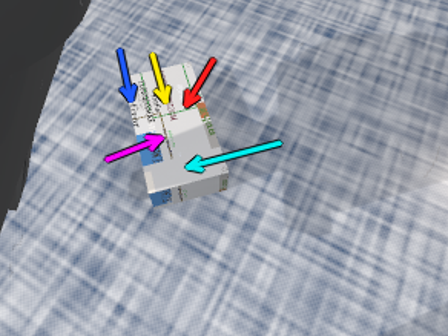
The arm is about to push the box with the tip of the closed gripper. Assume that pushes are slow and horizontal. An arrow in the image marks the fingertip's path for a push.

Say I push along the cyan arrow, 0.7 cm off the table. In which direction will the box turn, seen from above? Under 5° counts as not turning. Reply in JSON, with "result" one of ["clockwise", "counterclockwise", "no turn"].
{"result": "clockwise"}

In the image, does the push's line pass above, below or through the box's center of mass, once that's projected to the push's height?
Below it

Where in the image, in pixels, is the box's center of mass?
[173, 131]

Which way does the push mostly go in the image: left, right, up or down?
left
